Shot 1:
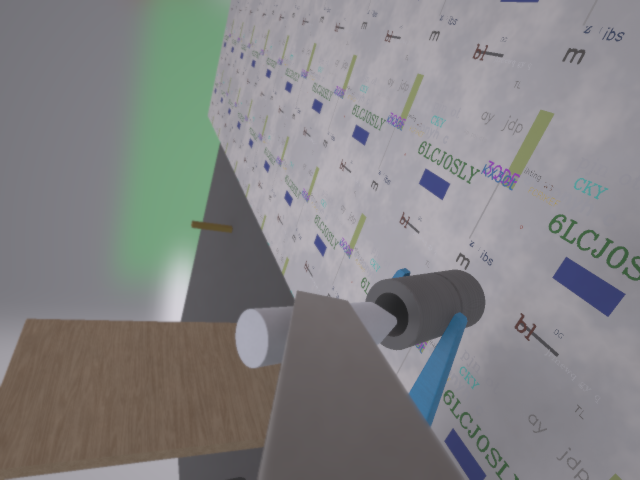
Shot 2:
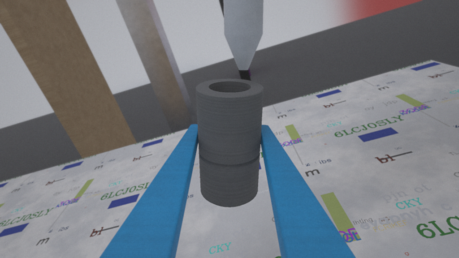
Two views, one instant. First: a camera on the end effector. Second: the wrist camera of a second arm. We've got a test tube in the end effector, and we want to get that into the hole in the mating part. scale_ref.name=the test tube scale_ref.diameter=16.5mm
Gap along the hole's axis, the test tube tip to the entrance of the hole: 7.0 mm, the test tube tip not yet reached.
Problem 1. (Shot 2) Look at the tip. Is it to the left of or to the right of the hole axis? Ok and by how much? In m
0.006 m right
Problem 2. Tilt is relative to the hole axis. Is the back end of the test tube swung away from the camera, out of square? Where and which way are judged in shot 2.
Yes
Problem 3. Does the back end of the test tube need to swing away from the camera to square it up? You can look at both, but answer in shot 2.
No
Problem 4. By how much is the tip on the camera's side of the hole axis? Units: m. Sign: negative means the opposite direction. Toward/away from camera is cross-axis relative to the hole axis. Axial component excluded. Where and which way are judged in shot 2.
-0.003
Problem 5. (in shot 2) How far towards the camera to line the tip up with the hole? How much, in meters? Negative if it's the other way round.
0.003
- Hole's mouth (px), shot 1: (390, 314)
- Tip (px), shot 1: (392, 321)
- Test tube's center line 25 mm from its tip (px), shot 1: (351, 326)
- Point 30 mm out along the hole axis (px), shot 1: (340, 326)
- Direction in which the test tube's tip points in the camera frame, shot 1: [0.73, 0.07, 0.69]
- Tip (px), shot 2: (243, 69)
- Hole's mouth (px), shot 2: (229, 86)
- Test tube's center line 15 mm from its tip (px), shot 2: (243, 34)
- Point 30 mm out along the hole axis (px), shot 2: (230, 13)
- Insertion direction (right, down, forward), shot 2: [-0.01, 0.91, 0.41]
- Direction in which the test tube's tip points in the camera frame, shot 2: [0.02, 0.95, 0.32]
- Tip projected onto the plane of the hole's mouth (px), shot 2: (243, 84)
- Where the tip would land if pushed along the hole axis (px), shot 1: (403, 318)
